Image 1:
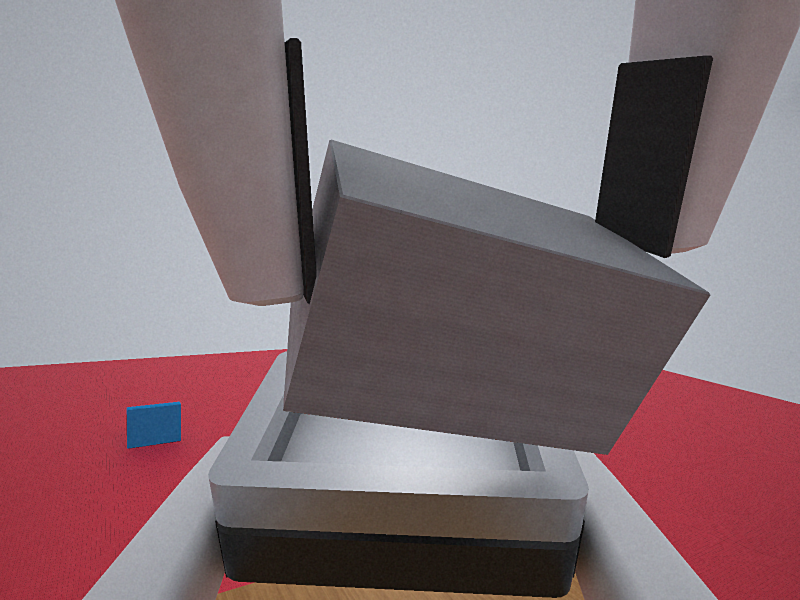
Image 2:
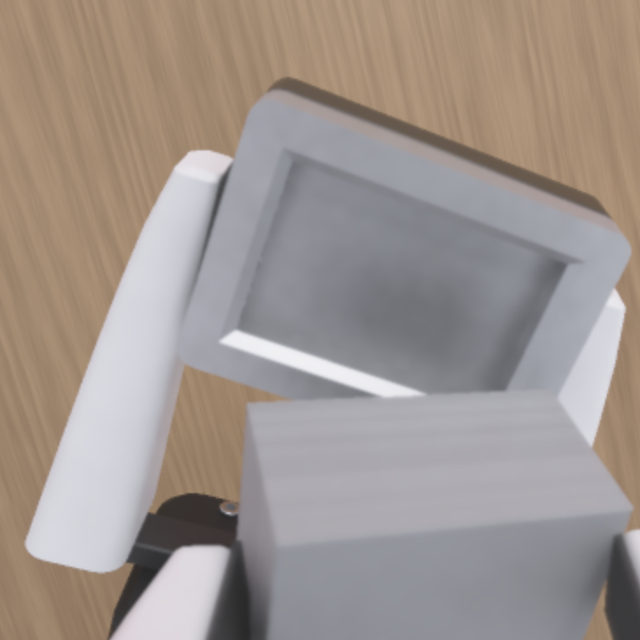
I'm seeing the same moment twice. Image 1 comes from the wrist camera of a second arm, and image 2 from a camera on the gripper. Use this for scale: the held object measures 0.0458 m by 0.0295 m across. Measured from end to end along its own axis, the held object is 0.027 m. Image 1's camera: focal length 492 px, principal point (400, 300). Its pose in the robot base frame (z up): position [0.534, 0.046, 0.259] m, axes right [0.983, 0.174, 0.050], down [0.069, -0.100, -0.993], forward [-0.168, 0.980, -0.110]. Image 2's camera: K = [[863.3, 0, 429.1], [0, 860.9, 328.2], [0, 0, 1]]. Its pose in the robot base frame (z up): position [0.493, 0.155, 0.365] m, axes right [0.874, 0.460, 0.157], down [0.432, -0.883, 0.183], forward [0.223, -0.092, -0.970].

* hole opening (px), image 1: (401, 407)
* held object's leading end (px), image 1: (435, 369)
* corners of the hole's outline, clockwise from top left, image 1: (305, 367), (506, 372), (531, 463), (265, 453)
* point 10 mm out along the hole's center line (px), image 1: (401, 365)
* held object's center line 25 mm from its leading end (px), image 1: (497, 219)
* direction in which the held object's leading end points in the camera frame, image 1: [-0.30, 0.86, 0.40]
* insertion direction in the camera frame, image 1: [0.00, 0.93, 0.37]
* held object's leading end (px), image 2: (393, 473)
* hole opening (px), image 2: (399, 302)
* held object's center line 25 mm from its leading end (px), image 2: (443, 600)
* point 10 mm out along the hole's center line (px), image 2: (399, 327)
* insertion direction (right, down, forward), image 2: [-0.03, -0.42, 0.91]
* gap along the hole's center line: 20 mm
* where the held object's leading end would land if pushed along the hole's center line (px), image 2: (394, 407)
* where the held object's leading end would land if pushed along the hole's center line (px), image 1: (432, 472)
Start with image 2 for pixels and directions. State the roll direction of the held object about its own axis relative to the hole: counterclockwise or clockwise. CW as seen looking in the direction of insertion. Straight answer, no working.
counterclockwise
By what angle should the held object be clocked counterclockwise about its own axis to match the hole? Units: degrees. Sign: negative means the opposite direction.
-13
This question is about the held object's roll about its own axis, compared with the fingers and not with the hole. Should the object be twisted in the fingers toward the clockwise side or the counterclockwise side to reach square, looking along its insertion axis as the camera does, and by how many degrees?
the counterclockwise side, 11 degrees
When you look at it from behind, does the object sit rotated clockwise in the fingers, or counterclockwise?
clockwise
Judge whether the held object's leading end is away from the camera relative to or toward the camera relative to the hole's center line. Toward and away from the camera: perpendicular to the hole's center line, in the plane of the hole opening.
away
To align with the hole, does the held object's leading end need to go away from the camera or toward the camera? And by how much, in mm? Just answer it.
toward, 20 mm
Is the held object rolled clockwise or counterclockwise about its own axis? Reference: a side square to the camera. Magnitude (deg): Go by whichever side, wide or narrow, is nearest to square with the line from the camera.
clockwise, 24°
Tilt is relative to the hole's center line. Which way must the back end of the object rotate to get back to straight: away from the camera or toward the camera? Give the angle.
Toward the camera, 8°
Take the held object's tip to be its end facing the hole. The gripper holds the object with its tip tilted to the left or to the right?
The tip is tilted to the left.
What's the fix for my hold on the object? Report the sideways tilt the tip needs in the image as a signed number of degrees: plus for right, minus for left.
16°
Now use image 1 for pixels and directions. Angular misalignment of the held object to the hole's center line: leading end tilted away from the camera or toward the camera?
away
